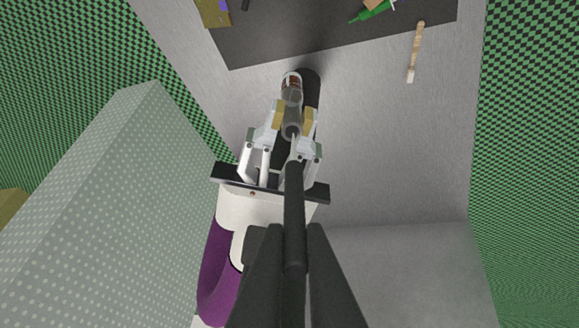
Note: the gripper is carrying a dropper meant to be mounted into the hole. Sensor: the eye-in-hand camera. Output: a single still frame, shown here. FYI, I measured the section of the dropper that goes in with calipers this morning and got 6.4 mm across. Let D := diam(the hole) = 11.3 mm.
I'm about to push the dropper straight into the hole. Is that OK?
Yes. It's lined up and straight, so guide it straight in.

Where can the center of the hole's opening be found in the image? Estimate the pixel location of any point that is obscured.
(292, 132)

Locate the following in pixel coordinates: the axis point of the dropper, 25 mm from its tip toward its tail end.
(293, 150)

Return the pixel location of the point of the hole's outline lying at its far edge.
(292, 138)

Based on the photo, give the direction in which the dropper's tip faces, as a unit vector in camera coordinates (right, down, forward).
[0.00, -0.55, 0.84]

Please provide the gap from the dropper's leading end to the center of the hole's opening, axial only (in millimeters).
0

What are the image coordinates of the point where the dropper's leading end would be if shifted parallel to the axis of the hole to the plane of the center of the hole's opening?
(293, 133)

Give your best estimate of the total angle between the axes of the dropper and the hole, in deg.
0
